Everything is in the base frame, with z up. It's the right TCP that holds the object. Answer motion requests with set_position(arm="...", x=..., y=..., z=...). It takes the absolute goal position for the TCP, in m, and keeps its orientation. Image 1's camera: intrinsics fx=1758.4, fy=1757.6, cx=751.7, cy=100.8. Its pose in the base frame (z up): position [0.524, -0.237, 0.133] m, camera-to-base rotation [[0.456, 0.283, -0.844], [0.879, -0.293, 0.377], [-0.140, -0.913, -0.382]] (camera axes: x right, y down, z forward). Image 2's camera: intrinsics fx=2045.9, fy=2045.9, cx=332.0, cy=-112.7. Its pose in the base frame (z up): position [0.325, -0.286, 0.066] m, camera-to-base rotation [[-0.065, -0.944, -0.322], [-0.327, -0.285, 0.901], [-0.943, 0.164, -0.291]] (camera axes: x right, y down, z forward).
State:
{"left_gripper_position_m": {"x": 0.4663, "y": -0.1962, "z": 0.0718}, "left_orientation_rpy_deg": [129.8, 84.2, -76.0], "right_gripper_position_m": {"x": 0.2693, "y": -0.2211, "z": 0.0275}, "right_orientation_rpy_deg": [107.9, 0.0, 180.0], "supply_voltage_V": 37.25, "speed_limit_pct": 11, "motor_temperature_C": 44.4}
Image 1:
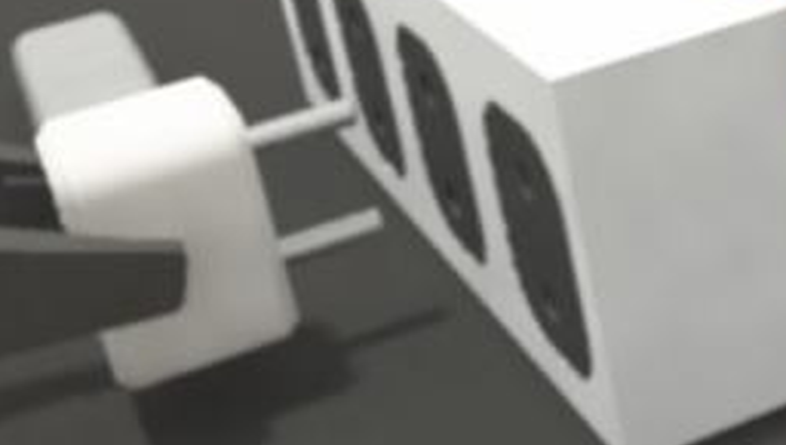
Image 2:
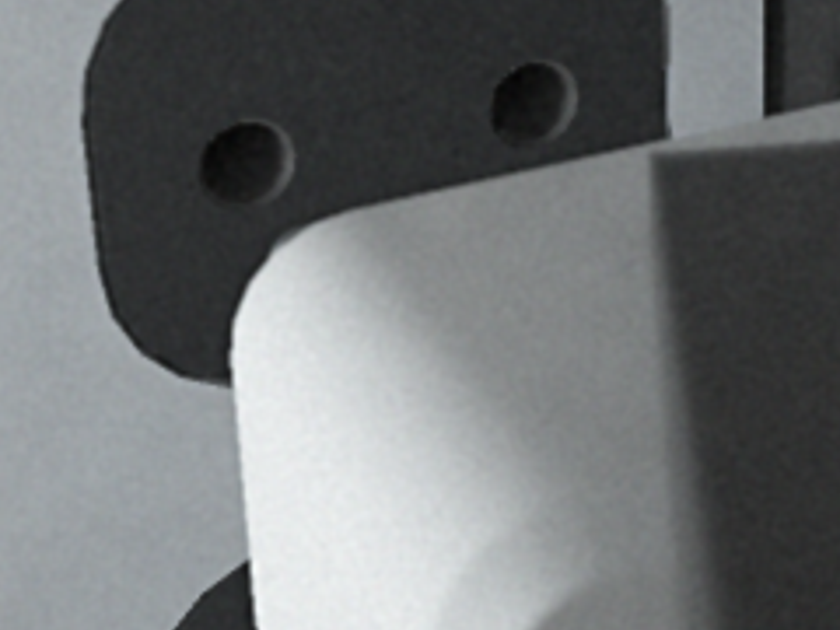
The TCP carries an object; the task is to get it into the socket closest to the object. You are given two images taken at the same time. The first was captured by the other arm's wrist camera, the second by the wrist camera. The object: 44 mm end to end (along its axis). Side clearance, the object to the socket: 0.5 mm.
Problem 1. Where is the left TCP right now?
{"x": 0.4663, "y": -0.1962, "z": 0.0718}
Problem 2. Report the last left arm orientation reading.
[129.8, 84.2, -76.0]
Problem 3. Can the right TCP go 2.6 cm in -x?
set_position(arm="right", x=0.2433, y=-0.2211, z=0.0275)
